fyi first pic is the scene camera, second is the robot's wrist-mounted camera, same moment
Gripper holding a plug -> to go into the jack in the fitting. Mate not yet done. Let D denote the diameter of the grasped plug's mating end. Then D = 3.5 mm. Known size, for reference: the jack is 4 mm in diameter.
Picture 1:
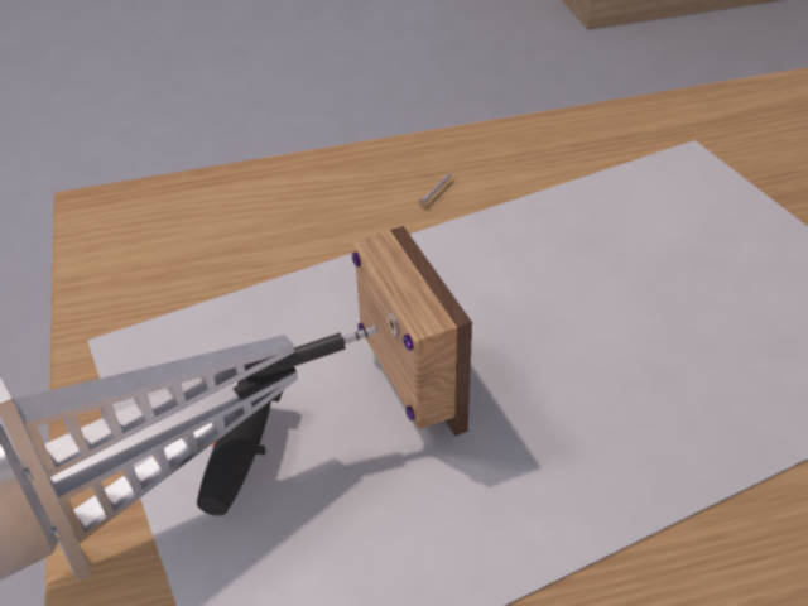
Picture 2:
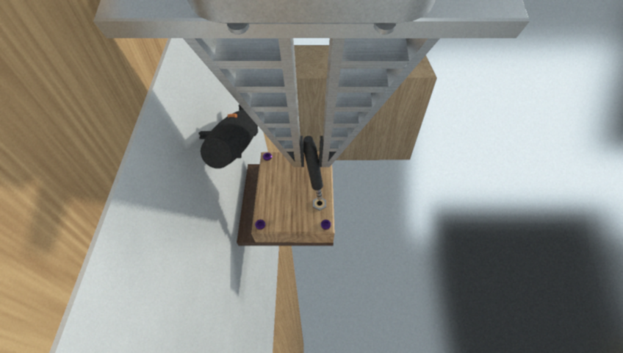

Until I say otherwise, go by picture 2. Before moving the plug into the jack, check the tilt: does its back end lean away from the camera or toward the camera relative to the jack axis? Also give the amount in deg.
Away, 6 deg

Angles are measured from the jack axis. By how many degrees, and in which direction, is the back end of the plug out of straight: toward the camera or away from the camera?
6°, away from the camera

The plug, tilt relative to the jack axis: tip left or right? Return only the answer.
Right

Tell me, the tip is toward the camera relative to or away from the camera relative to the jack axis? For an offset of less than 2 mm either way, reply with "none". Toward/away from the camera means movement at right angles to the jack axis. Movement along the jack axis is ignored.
none

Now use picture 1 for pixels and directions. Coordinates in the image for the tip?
(376, 329)

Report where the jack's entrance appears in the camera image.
(391, 324)

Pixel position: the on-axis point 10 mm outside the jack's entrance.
(368, 332)

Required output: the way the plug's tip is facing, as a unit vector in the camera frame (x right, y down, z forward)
[0.94, -0.31, 0.13]

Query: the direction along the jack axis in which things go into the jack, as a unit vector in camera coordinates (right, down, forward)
[0.91, -0.29, 0.28]

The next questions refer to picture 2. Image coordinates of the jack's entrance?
(319, 203)

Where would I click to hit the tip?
(319, 198)

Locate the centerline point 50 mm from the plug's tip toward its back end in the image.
(309, 145)

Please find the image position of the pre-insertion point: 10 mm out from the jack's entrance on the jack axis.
(319, 196)

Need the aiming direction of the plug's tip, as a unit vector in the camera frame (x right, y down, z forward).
[0.13, 0.61, 0.78]

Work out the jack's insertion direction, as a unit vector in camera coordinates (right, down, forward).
[0.01, 0.53, 0.85]

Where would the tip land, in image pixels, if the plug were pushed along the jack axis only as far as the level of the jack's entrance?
(319, 203)

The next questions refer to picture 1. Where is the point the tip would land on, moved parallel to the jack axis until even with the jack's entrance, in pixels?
(391, 324)
